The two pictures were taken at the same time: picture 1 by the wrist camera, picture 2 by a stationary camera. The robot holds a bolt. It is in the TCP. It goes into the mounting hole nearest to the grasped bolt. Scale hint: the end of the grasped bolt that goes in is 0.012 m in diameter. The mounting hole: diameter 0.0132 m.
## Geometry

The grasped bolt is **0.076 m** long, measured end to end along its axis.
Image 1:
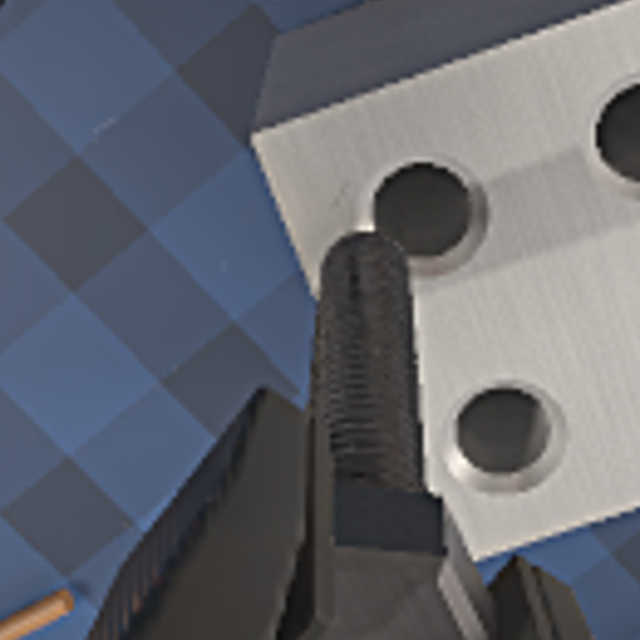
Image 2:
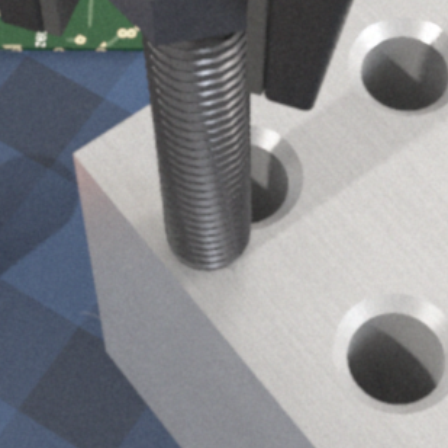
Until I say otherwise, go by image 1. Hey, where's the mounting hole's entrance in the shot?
(422, 216)

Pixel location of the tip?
(365, 271)

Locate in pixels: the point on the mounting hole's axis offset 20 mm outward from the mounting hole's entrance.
(434, 269)

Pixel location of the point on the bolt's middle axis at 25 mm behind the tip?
(364, 357)

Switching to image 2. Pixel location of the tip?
(208, 233)

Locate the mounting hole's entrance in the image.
(242, 176)

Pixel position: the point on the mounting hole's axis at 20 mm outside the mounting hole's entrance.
(244, 101)

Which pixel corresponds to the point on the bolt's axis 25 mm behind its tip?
(203, 150)

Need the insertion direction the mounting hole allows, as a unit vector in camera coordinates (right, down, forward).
[-0.01, 0.50, 0.87]

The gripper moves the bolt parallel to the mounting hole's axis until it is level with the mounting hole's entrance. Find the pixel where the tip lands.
(208, 234)

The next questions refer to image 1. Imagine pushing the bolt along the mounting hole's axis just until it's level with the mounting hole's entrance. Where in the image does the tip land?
(365, 270)

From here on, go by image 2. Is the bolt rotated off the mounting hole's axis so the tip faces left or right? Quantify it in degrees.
1° right

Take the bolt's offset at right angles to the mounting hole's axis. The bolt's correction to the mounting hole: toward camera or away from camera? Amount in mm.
Away from camera, 9.2 mm.

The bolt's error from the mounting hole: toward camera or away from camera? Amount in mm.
Toward camera, 9.2 mm.

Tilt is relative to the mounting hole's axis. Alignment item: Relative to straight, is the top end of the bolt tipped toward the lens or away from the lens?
The top end is tipped 3° toward the lens.

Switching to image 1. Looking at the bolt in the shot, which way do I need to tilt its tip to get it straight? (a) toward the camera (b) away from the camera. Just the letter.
b
